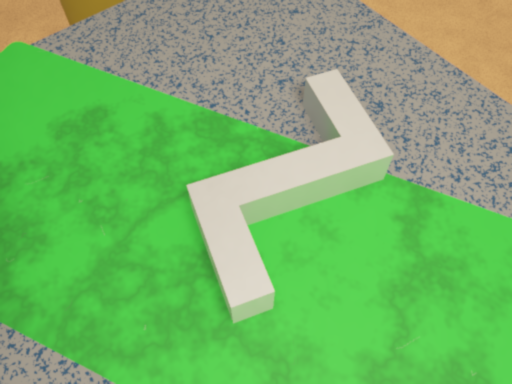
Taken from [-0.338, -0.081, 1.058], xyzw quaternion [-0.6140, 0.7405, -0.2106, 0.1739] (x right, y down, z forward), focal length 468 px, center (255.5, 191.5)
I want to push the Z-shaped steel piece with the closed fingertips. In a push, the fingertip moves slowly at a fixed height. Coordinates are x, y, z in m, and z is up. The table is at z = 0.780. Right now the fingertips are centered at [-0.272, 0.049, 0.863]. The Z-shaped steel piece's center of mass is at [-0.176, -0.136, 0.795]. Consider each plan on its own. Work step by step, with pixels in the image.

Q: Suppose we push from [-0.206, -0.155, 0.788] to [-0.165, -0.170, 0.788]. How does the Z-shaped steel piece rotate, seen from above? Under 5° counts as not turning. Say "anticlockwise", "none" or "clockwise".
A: Center of mass: [290, 182]
Path: [329, 221] to [335, 167]
Looking along the push, its line passes 0.029 m right of the center of mass.
Pushing on the right turns it counterclockwise.
Answer: anticlockwise

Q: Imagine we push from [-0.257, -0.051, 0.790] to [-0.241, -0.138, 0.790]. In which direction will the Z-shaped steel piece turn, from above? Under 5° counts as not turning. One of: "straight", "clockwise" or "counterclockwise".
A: Center of mass: [290, 182]
Path: [177, 327] to [318, 275]
Looking along the push, its line passes 0.065 m right of the center of mass.
Pushing on the right turns it counterclockwise.
Answer: counterclockwise

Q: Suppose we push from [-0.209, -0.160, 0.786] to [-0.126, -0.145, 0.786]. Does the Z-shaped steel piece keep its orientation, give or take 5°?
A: Center of mass: [290, 182]
Path: [338, 225] to [287, 131]
Looking along the push, its line passes 0.018 m right of the center of mass.
Pushing on the right turns it counterclockwise.
Answer: No

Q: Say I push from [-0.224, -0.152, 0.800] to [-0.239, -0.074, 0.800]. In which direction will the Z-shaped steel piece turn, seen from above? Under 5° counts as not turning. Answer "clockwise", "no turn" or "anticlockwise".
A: Center of mass: [290, 182]
Path: [335, 239] to [211, 283]
Looking along the push, its line passes 0.051 m left of the center of mass.
Pushing on the left turns it clockwise.
Answer: clockwise
